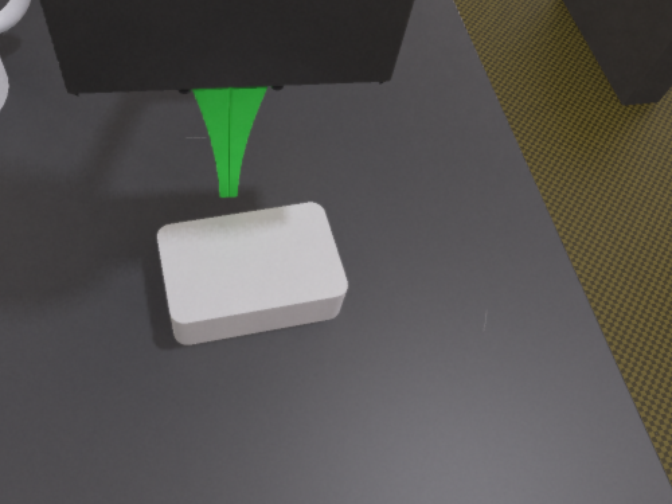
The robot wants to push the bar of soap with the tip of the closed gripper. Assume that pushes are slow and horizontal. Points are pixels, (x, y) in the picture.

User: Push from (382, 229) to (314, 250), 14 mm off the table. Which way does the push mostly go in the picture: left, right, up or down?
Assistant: left

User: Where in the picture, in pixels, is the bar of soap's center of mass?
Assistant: (250, 272)

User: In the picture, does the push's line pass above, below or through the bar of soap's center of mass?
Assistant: Through it

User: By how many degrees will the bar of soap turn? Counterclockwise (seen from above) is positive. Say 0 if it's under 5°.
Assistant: 0
